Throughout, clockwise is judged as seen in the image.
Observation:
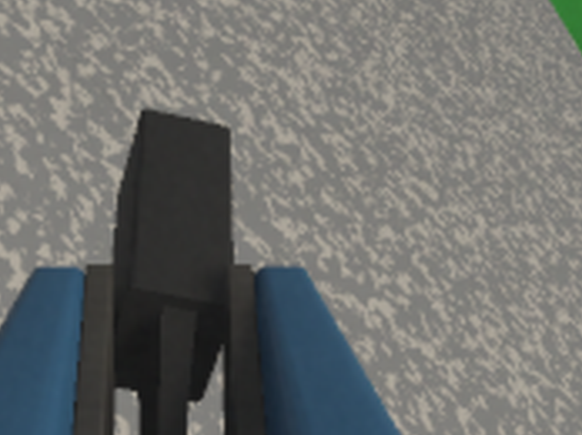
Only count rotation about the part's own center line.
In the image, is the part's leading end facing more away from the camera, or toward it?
Away
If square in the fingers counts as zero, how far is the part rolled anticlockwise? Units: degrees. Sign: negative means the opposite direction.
-14
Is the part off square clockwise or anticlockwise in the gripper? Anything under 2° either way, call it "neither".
Clockwise
